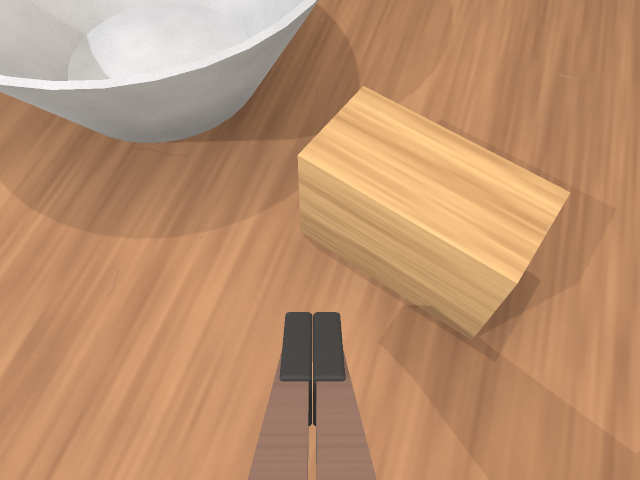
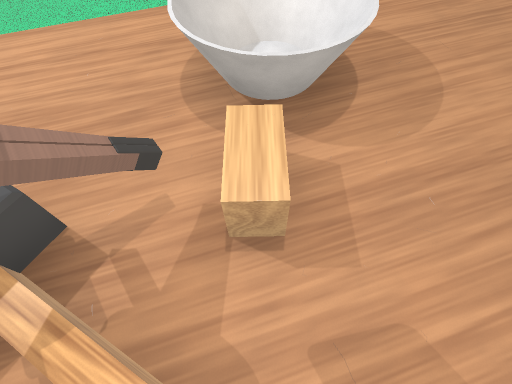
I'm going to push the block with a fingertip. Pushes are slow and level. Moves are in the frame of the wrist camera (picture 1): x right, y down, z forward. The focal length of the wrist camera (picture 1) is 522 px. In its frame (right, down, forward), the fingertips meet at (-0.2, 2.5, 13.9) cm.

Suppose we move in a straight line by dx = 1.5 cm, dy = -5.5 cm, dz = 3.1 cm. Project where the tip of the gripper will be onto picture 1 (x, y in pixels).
(358, 150)

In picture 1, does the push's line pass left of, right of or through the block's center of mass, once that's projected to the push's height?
Left of it

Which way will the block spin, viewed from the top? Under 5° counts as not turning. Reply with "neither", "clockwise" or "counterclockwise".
clockwise
